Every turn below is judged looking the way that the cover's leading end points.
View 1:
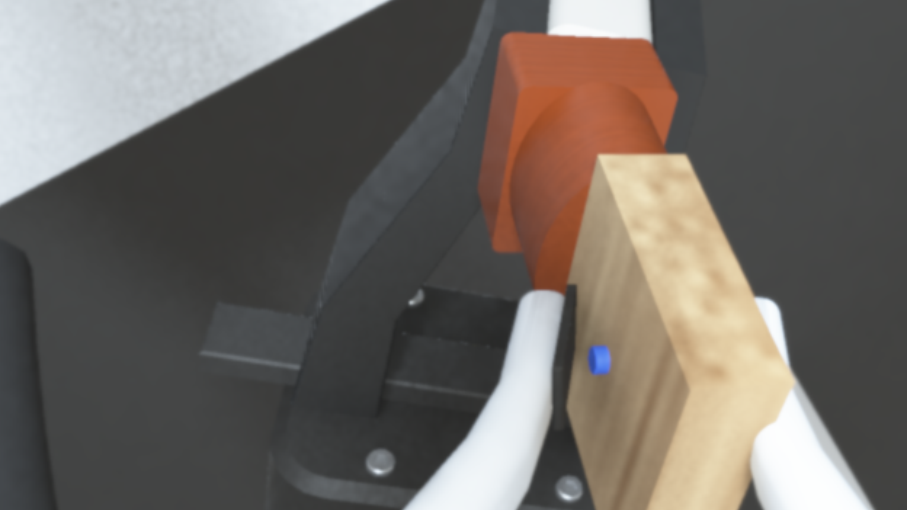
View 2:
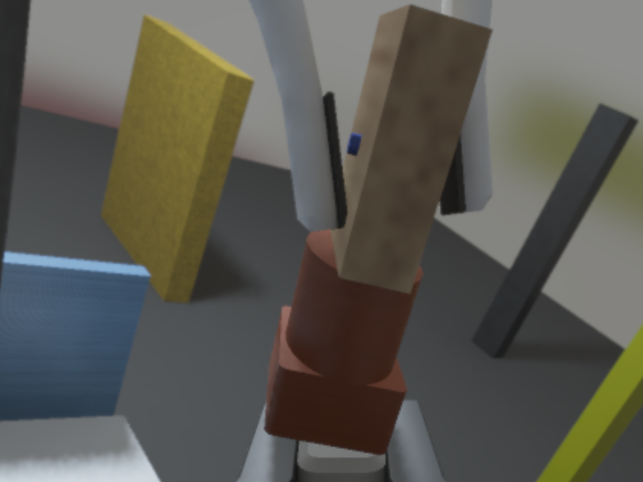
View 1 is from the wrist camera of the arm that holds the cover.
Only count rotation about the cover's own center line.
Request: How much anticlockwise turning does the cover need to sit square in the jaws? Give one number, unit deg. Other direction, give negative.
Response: +12
